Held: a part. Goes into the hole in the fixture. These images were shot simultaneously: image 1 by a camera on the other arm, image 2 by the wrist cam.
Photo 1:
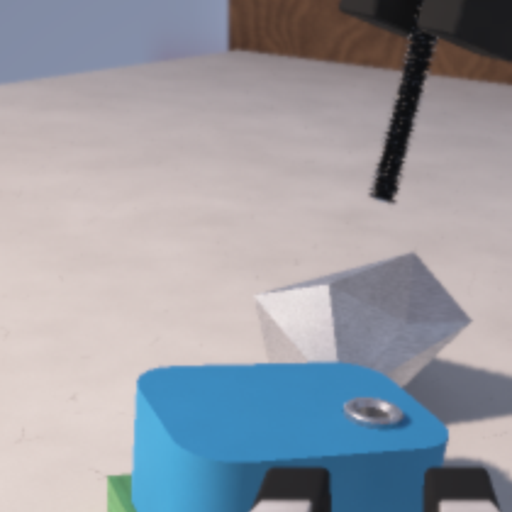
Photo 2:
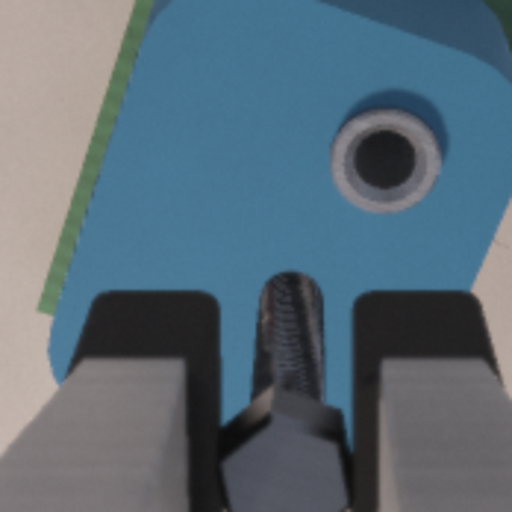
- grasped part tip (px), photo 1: (381, 200)
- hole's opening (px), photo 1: (374, 408)
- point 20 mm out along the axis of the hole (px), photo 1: (390, 317)
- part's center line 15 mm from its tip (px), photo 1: (402, 120)
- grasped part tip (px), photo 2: (291, 300)
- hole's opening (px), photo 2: (385, 163)
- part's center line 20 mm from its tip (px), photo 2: (288, 377)
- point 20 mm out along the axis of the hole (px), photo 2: (390, 237)
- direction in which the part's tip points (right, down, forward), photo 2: [0.00, -0.33, 0.94]
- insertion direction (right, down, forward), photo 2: [0.01, -0.46, 0.89]
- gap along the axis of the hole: 40 mm
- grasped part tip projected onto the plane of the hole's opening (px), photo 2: (298, 139)
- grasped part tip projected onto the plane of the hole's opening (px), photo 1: (350, 389)
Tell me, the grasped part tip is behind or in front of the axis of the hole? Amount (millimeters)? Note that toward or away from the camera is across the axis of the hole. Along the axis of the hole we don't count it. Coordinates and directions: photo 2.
3 mm in front
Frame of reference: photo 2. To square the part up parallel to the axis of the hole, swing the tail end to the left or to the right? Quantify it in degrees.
0.7 deg left
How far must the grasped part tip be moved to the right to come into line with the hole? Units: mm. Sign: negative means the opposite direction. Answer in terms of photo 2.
10
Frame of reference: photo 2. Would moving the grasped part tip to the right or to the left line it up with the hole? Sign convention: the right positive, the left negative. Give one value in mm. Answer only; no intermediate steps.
10
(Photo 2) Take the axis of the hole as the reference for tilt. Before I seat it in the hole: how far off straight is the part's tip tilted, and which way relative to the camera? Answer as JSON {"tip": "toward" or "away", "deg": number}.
{"tip": "away", "deg": 7.8}
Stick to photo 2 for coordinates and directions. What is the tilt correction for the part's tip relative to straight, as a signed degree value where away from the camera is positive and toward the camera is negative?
-7.8°
